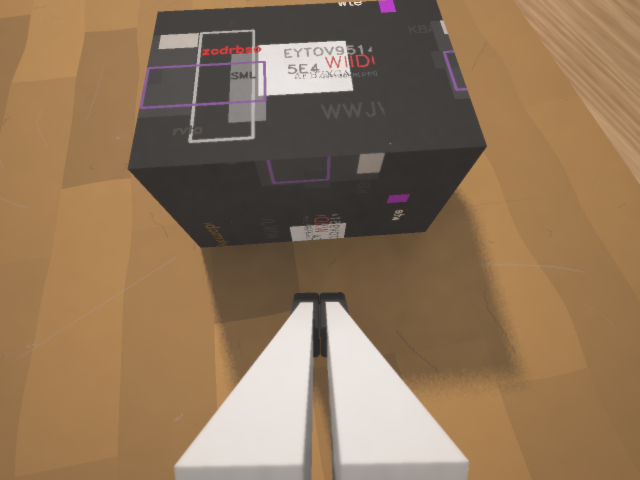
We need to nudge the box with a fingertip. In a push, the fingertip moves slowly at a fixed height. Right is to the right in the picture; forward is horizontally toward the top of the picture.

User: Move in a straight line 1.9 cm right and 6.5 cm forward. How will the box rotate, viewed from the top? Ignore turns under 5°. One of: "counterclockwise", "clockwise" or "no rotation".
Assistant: counterclockwise

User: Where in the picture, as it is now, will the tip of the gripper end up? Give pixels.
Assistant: (356, 179)

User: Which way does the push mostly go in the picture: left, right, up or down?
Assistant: up

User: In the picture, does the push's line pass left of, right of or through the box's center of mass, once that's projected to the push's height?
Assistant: Right of it

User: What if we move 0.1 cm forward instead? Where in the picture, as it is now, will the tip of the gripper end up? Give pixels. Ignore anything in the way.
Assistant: (319, 303)

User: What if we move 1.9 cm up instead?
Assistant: (319, 295)

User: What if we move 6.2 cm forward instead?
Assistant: (319, 185)

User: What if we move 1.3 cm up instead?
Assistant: (319, 298)

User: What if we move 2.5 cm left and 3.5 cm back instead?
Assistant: (256, 393)
